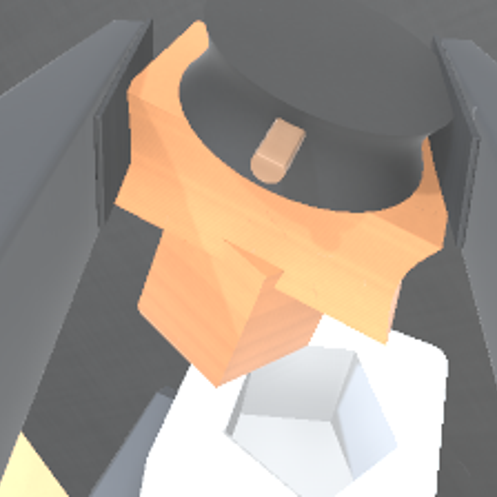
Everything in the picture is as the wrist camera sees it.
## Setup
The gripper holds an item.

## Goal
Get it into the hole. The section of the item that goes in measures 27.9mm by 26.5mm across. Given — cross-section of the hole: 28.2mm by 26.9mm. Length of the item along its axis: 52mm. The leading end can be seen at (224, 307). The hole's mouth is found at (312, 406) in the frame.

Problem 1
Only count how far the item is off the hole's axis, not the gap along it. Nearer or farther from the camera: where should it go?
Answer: nearer
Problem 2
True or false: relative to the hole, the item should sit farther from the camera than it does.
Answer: False
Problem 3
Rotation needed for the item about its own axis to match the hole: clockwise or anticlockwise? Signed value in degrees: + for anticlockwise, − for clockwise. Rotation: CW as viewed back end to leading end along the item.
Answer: 2
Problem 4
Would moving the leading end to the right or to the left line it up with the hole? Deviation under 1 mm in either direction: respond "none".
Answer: Right
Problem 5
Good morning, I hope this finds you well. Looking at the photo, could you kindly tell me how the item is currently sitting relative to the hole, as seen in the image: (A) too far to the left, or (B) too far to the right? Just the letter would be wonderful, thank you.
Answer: A
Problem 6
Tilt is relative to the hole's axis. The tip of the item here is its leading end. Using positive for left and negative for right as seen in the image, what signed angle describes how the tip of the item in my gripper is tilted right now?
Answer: 7°
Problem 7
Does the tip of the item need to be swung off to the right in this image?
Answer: Yes.
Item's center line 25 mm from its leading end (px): (271, 195)
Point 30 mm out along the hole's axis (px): (355, 274)
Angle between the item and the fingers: 84 degrees
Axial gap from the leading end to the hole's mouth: 11.3 mm
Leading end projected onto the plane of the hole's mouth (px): (213, 354)
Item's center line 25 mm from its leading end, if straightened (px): (250, 190)
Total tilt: 7 degrees
